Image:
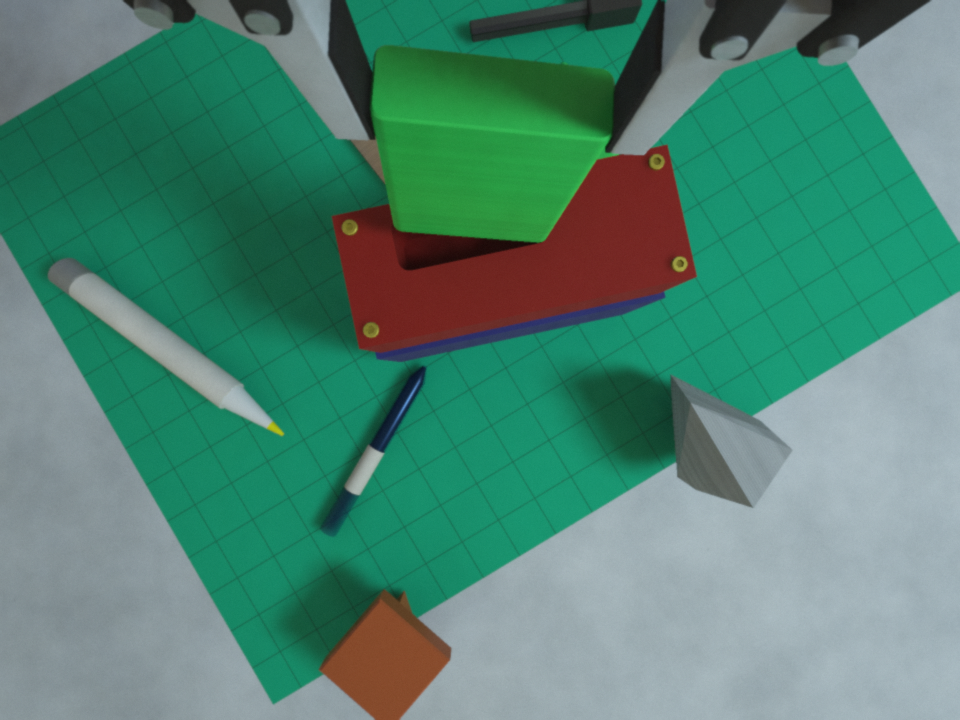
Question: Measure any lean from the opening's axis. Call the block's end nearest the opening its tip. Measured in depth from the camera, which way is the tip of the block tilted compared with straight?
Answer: Toward the camera

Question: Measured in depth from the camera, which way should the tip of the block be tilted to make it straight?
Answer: Away from the camera

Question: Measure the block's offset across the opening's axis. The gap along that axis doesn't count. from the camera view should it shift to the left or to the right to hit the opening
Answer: to the left

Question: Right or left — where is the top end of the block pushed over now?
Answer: It is pushed over to the right.

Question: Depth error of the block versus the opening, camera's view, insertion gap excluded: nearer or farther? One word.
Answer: farther

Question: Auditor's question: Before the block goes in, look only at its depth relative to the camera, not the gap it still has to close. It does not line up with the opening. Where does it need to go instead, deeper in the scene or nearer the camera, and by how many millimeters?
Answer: Nearer the camera, 3.6 mm

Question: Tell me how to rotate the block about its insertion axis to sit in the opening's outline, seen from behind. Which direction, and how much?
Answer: Counterclockwise, 15 degrees

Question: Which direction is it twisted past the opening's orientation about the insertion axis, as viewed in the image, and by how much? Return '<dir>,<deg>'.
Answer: clockwise,15

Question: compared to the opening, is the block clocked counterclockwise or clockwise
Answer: clockwise
